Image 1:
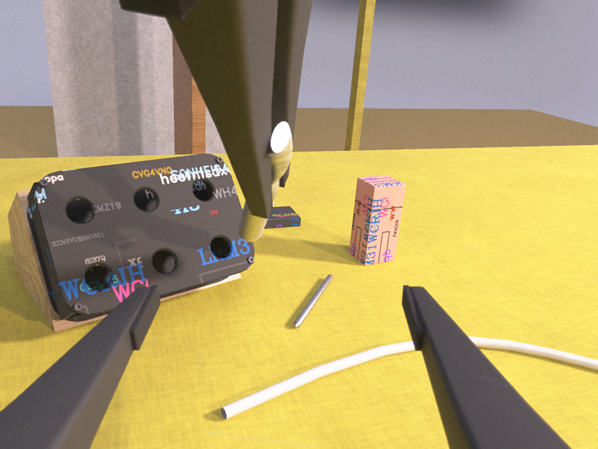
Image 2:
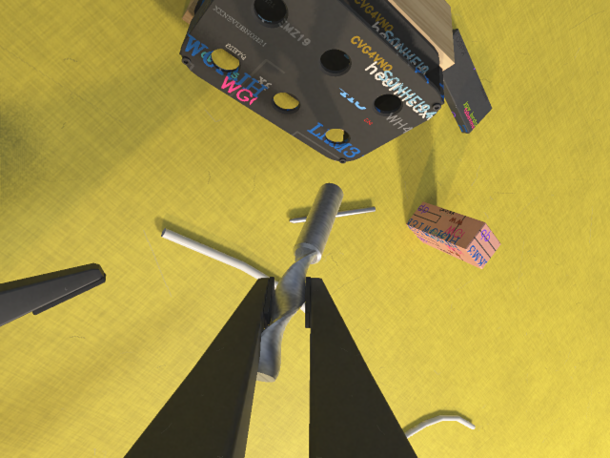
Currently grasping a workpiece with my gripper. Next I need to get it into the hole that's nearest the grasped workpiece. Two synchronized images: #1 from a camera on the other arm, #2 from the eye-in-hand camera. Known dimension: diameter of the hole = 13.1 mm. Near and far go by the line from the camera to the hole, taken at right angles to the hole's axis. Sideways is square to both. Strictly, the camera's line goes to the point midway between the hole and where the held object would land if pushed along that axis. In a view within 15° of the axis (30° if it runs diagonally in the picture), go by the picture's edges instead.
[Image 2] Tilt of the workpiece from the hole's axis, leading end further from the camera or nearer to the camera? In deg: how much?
further, 20.2°
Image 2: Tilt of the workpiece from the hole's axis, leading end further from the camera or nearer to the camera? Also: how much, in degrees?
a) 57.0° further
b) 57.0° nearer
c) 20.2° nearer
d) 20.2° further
d
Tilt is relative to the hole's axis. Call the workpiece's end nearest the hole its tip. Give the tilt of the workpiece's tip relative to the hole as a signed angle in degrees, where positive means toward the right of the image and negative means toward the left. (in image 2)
+10.1°
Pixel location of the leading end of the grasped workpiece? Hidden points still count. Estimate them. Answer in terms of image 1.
[249, 231]
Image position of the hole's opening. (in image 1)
[221, 247]
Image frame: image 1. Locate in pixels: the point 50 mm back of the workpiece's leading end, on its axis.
[261, 195]
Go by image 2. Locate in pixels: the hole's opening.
[336, 137]
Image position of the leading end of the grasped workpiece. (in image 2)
[331, 191]
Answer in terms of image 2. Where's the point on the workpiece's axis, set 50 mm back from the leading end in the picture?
[304, 261]
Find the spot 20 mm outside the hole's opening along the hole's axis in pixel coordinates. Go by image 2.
[333, 168]
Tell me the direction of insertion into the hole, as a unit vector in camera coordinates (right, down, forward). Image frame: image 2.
[0.11, -0.88, 0.45]
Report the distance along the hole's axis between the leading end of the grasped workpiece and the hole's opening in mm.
34.6 mm
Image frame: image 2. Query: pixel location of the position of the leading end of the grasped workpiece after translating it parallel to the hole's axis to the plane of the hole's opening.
[337, 137]
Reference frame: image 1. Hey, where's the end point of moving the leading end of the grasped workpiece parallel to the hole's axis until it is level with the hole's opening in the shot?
[221, 247]
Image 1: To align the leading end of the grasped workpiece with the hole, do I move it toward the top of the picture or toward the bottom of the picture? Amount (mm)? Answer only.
0.0 mm
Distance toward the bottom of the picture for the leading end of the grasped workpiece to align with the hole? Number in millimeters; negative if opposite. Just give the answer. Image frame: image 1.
0.0
